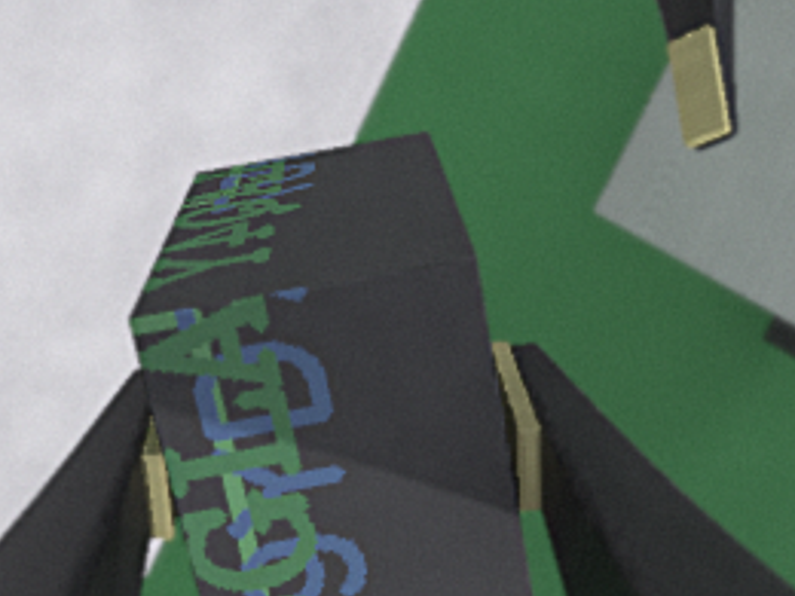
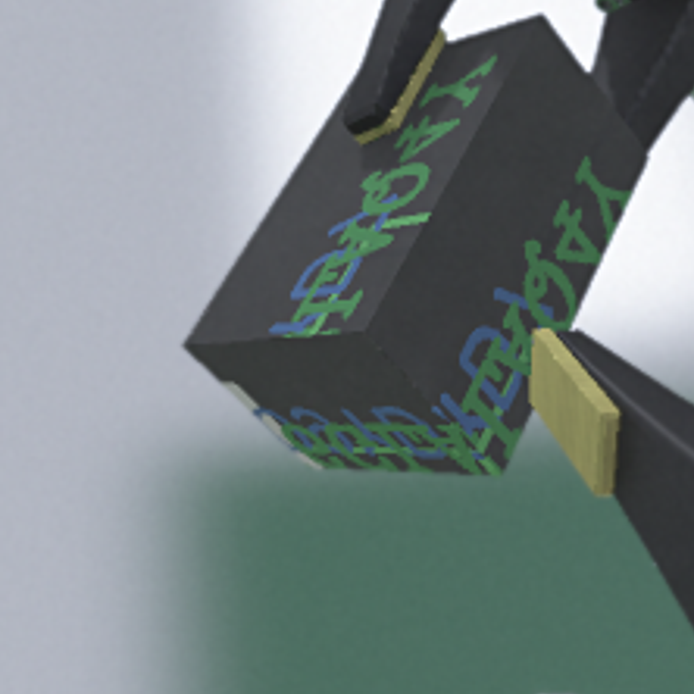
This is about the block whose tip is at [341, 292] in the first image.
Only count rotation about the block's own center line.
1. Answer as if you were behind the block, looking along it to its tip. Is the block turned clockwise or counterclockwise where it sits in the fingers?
counterclockwise
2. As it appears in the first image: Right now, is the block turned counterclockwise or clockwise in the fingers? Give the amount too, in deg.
counterclockwise, 8°
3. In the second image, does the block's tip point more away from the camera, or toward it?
toward
